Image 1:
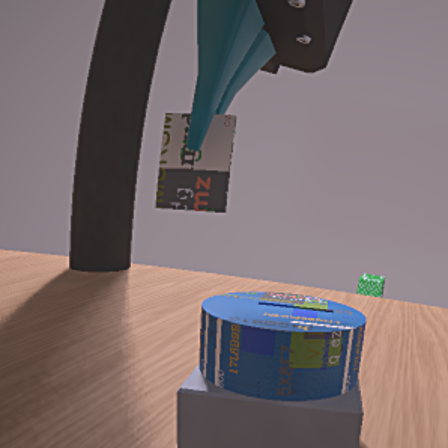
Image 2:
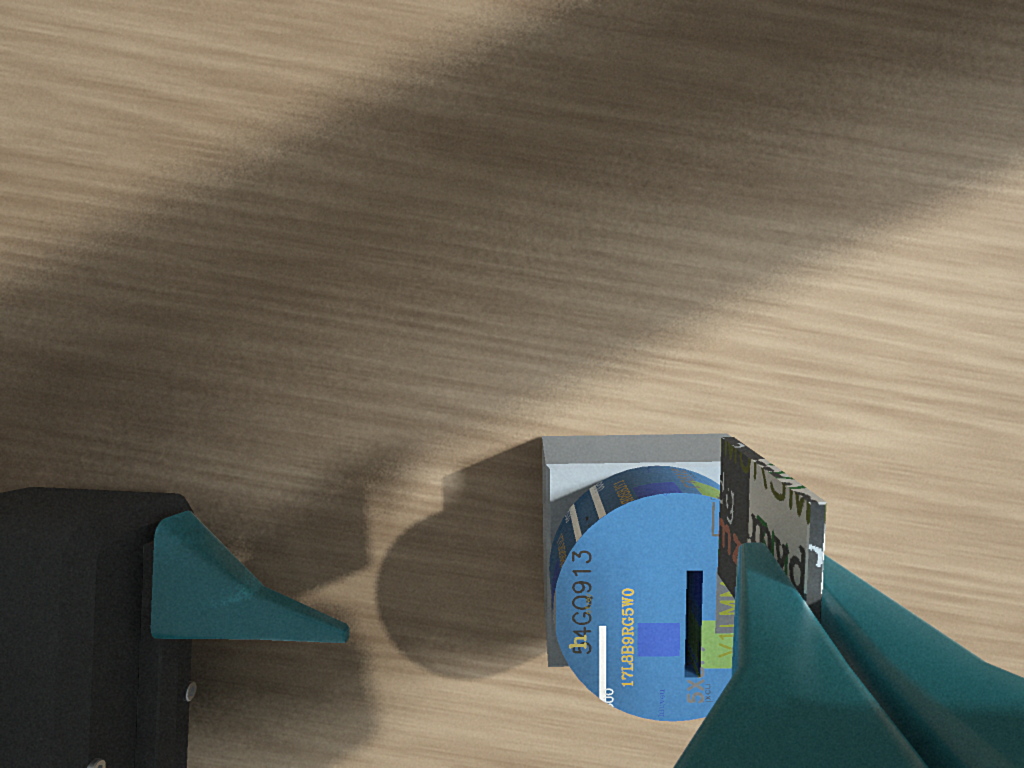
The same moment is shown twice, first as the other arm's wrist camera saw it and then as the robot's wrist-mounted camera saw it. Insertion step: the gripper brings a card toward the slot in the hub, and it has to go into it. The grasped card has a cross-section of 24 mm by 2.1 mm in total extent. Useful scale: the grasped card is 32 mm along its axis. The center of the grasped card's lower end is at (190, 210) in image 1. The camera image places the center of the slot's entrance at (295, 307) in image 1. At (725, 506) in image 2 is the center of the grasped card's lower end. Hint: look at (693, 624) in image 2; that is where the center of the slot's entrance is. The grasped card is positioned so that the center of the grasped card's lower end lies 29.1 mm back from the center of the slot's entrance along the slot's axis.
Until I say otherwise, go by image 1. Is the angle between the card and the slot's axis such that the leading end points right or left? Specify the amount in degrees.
0°
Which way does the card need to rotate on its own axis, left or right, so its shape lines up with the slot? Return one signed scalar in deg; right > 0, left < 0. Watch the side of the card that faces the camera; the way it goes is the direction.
0
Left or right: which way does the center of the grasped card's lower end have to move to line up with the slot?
Right
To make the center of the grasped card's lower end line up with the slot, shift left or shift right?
Right
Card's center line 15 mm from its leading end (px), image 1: (194, 164)
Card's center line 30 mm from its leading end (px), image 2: (805, 592)
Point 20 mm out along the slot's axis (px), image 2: (722, 680)
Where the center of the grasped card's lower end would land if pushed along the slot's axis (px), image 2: (681, 459)
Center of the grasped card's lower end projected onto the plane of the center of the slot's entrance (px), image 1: (184, 297)
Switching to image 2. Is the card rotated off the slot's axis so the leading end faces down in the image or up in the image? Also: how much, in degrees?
0°
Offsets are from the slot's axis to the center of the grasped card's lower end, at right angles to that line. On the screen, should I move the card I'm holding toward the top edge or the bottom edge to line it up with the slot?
bottom
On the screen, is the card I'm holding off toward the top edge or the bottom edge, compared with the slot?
top
